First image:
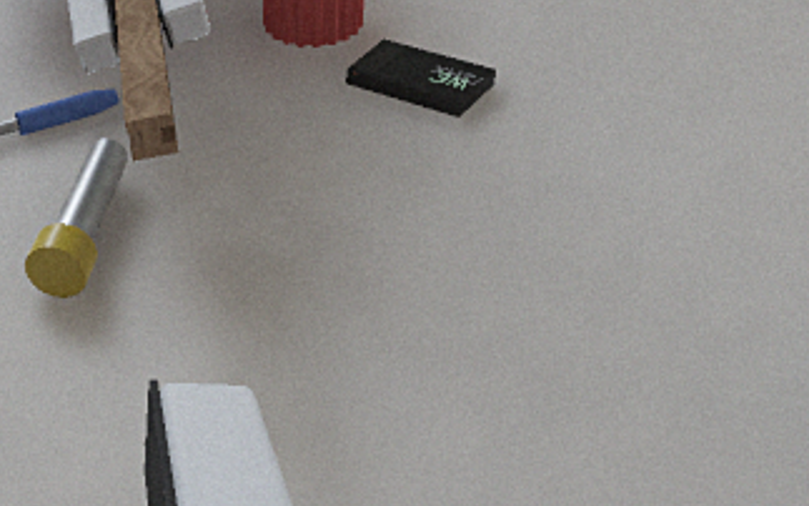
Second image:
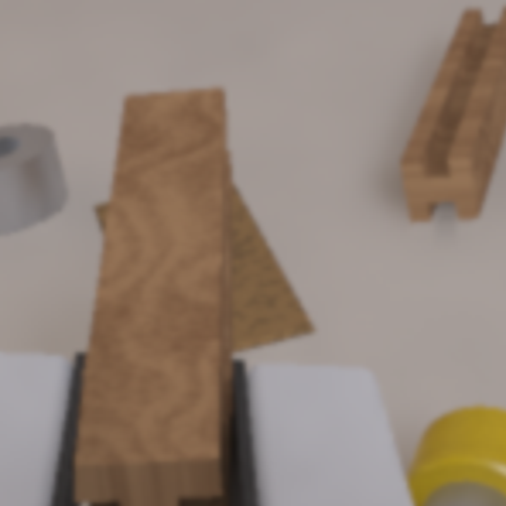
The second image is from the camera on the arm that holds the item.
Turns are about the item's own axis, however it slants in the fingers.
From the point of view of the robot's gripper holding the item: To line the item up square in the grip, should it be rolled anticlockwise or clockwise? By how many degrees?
clockwise, 8°
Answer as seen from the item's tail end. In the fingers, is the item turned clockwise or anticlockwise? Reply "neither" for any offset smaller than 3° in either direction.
anticlockwise
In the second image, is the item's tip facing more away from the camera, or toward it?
away
